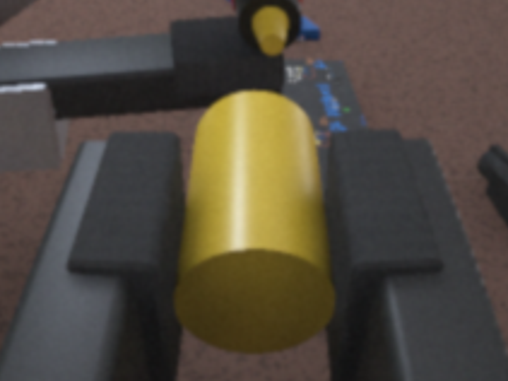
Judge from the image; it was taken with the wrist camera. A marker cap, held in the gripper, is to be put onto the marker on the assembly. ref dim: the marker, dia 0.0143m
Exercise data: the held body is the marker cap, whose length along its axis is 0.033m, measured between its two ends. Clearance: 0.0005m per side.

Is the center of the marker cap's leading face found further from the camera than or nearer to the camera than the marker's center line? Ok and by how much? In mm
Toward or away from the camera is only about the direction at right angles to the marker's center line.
Further, 2.7 mm
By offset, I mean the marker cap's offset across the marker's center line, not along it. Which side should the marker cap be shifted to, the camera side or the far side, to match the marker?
The camera side, 2.7 mm.
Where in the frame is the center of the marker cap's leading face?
[254, 141]
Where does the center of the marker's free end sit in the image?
[272, 44]
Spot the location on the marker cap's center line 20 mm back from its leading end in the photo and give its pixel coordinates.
[254, 230]
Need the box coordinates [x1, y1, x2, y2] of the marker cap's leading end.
[195, 90, 313, 188]
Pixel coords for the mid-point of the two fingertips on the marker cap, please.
[255, 205]
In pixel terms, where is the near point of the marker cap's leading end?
[250, 90]
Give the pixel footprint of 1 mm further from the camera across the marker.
4.9
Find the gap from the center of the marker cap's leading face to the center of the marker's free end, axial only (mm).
27.6 mm
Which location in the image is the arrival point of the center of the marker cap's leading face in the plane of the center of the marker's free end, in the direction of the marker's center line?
[251, 59]
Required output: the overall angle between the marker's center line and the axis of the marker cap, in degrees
1°
